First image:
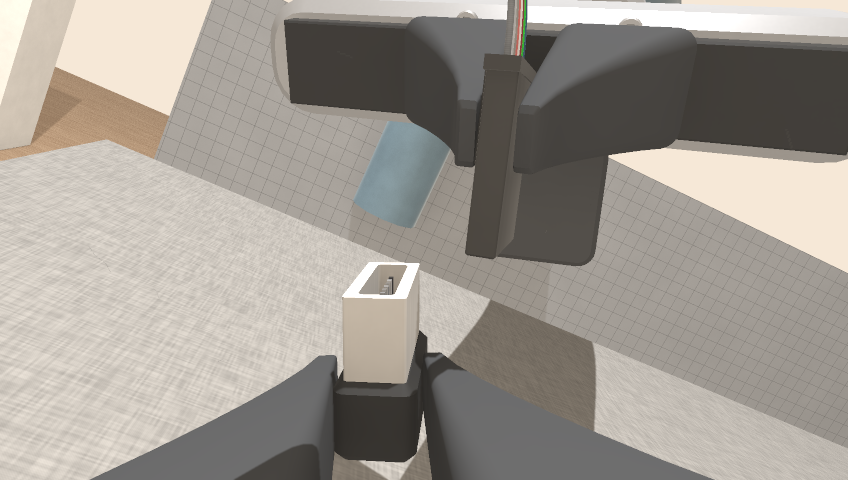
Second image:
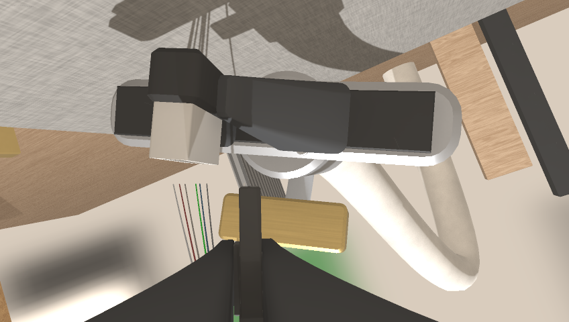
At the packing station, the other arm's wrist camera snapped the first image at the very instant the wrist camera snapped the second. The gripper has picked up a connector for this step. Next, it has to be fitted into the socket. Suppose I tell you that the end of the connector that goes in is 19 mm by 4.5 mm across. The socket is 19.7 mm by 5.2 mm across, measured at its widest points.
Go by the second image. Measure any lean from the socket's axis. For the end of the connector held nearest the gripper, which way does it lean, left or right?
right

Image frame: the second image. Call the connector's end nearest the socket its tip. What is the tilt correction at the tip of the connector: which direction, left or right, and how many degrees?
Right, 5°

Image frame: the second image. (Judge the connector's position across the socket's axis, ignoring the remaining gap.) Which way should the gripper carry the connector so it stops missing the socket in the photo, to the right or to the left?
It should carry it to the left.

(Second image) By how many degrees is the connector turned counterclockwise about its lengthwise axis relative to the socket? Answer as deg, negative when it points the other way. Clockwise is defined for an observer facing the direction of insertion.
-12

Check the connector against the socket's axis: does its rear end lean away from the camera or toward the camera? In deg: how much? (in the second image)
1° toward

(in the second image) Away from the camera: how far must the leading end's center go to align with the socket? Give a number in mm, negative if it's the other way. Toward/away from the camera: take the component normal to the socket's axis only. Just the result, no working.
7.7
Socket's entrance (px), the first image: (385, 278)
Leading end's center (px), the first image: (491, 247)
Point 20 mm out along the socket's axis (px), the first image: (385, 148)
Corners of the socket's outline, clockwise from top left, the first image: (378, 264), (408, 265), (394, 295), (357, 294)
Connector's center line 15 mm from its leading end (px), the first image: (502, 151)
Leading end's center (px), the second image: (249, 186)
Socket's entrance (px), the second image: (187, 161)
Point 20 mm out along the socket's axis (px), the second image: (180, 244)
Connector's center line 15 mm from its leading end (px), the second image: (250, 253)
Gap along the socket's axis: 4.7 mm
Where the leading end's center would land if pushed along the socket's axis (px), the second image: (251, 166)
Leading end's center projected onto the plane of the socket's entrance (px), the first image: (490, 276)
